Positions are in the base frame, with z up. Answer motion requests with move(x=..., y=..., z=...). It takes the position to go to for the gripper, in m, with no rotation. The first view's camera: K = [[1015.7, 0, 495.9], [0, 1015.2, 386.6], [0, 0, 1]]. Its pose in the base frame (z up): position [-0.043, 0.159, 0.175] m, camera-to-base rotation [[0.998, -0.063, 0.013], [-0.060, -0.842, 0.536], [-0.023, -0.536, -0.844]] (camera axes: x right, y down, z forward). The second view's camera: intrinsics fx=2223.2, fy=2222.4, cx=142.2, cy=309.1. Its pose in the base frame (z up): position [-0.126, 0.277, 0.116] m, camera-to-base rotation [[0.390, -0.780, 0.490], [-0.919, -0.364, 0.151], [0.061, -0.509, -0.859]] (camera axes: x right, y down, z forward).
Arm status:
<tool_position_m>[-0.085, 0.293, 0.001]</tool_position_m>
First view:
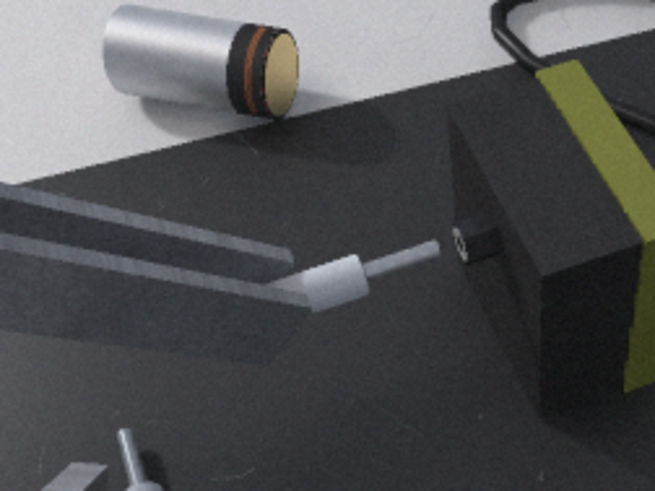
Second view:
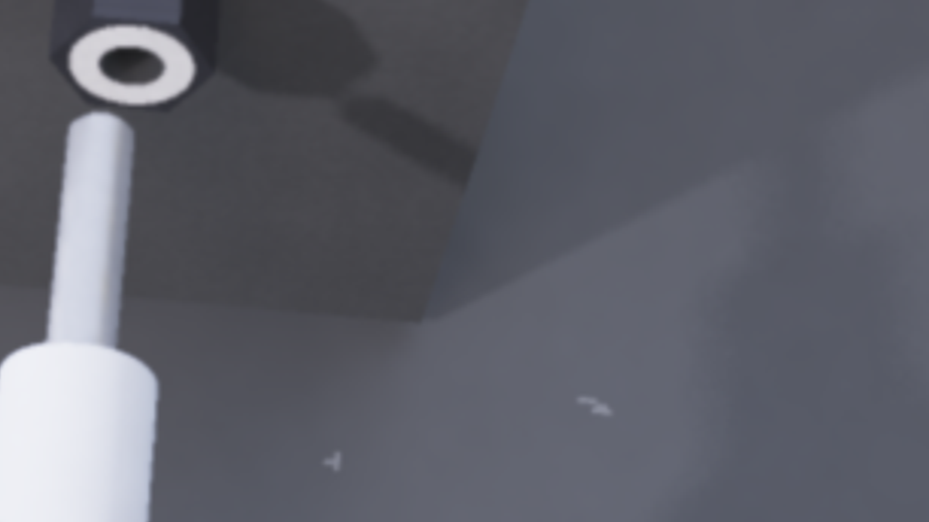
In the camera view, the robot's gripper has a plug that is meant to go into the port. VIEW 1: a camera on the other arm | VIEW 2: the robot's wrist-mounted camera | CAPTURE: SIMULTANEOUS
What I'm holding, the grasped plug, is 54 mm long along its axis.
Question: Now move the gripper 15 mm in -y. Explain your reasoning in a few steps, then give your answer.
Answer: Now at [-0.085, 0.293, 0.001]
Move by [0.000, -0.015, 0.000]
x: -0.085 + 0.000 = -0.085
y: 0.293 - 0.015 = 0.278
z: 0.001 + 0.000 = 0.001
Answer: move(x=-0.085, y=0.278, z=0.001)
